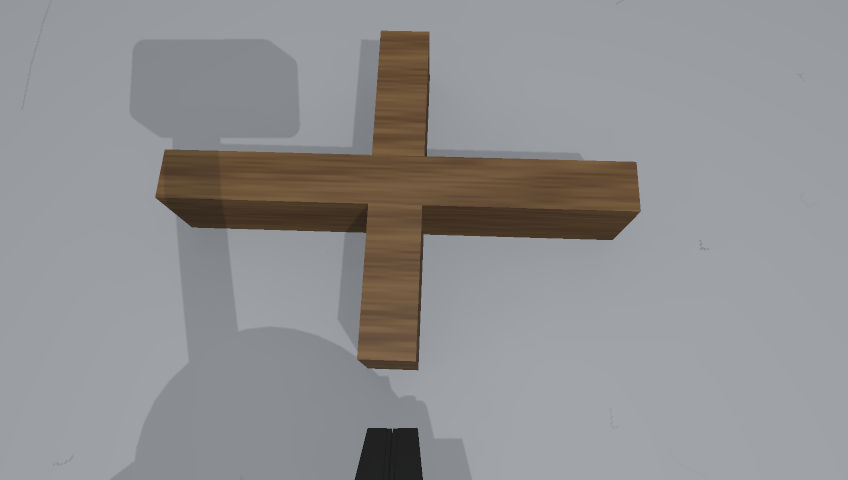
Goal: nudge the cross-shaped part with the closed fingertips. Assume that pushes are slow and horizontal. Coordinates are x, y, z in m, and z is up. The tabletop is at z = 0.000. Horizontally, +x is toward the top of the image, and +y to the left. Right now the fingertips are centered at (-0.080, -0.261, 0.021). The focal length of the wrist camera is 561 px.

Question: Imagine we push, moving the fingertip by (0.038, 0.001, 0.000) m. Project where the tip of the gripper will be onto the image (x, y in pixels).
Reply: (392, 295)

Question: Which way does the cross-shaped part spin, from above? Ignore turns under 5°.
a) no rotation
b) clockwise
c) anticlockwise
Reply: a
